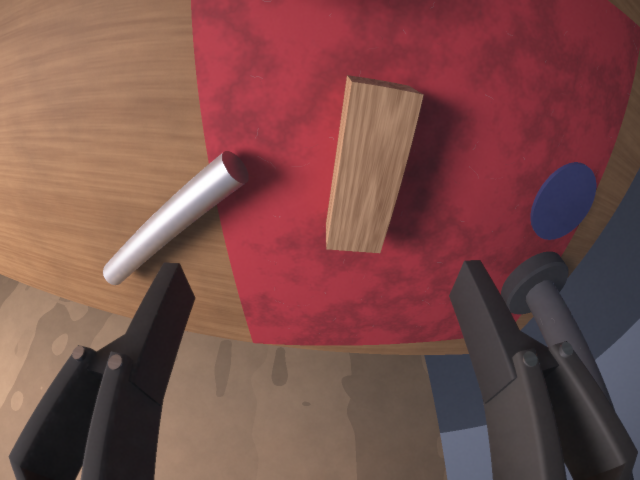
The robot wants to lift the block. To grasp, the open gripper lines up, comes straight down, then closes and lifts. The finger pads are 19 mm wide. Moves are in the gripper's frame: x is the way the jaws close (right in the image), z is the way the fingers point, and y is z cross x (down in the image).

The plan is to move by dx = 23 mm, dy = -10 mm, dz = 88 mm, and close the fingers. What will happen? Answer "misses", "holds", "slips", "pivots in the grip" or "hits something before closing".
misses

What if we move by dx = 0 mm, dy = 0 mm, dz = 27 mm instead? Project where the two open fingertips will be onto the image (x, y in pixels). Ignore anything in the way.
(208, 234) and (435, 232)

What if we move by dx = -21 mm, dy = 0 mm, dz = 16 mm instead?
(156, 251) and (391, 250)

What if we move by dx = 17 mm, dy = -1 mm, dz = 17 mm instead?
(240, 247) and (478, 245)

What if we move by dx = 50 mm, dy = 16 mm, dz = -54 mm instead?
(331, 461) and (585, 402)
